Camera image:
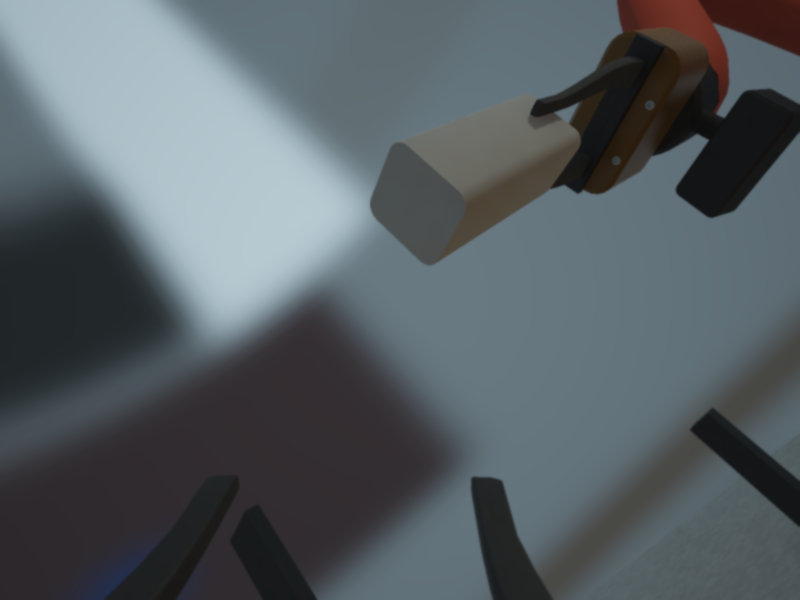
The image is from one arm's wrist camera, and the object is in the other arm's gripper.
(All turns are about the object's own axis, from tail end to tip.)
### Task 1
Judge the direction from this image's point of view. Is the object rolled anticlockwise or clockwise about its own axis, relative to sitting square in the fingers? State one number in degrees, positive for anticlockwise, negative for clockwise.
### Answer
-8
